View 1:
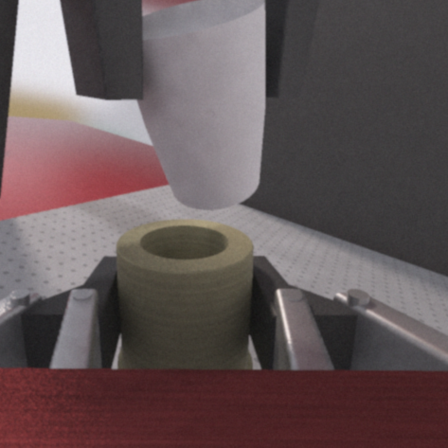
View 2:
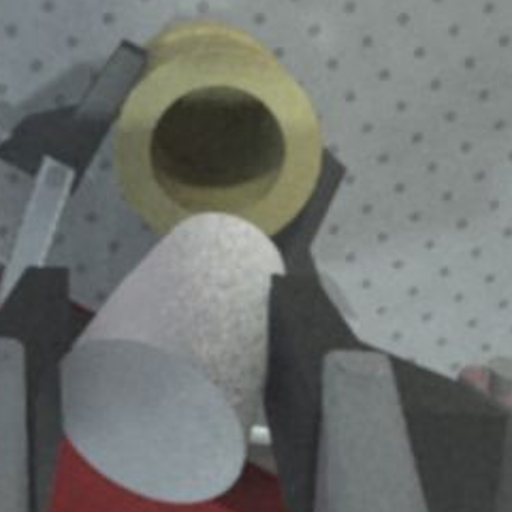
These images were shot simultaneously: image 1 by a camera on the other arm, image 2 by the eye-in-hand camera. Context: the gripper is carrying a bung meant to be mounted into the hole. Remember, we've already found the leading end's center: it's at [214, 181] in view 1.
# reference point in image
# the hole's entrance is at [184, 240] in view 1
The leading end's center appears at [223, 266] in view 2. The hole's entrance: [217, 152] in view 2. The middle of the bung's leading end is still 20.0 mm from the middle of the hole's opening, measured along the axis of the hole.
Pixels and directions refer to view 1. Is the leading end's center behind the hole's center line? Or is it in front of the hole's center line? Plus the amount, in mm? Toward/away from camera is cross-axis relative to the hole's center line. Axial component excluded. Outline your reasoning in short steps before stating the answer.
View 1: leading end at [214, 181], hole at [184, 240]
View 2: leading end at [223, 266], hole at [217, 152]
Let g be the gap along the axis, d the offset away from view 1's camera, and s the offset to the right in view 1
s ≈ 7.7 mm
In view 1 it looks 13.6 mm out along the axis: 0.93 g + 0.38 d - 0.02 s = 13.6
In view 2 it looks -4.9 mm across the axis (right is positive): 0.77 d + 0.63 s = -4.9
Solving: g = 20.0 mm, d = -12.7 mm
Answer: In front, 12.7 mm
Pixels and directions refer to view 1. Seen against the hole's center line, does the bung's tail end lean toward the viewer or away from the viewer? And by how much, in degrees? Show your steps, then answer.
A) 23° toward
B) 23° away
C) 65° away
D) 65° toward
If it were straight, the bung would be seen about 77° from end-on
It's seen about 54° from end-on
Its tail end leans 77 - 54 = 23° toward the viewer, so its leading end points away from the viewer
Answer: A
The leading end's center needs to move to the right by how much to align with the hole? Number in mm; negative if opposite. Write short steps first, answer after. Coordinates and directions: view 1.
Leading end at [214, 181], hole at [184, 240]
Gap along the axis ≈ 20.0 mm
Pushed straight in, it lands at [213, 260]
Its miss has a component of 29.1 px to the right
Scale that way ≈ 3.76 px/mm
Offset = 29.1 / 3.76 = 7.7 mm
Answer: -7.7
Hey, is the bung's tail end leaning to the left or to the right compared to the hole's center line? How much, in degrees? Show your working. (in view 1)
Leading end at [214, 181]
30 mm back along its center line: [193, 51]
If it were straight, that would be at [217, 44]
The difference has a component of 24.7 px to the left
At about 5.06 px/mm, that's 24.7 / 5.06 = 4.9 mm
Its tail end leans asin(4.9 / 30) = 9° that way, so its leading end points to the right
Answer: Left, 9°
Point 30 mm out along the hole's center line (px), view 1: [183, 134]
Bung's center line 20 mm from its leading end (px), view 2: [184, 343]
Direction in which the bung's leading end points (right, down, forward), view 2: [0.40, -0.40, 0.82]
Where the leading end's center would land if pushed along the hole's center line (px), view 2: [214, 228]
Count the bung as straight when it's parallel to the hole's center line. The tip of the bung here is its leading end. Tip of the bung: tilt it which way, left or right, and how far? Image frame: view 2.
23° to the left
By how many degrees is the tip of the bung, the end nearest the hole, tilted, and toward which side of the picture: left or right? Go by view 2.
23° to the right
